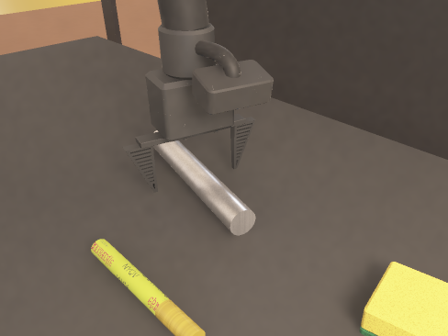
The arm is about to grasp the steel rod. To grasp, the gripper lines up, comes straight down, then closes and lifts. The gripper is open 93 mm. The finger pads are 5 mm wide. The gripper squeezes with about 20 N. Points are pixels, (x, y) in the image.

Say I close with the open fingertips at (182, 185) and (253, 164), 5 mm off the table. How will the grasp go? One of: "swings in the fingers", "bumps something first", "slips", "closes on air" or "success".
success
